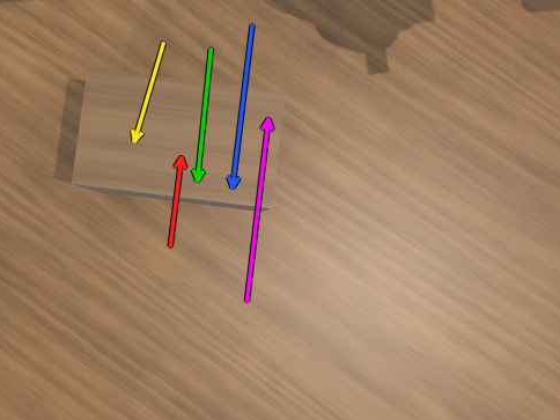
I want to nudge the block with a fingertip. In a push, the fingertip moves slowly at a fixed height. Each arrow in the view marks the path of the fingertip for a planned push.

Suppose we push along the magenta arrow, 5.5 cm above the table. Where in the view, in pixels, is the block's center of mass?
(181, 145)

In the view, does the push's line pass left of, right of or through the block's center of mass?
Right of it

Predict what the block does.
It slides, and turns counterclockwise by about 50° (seen from above).
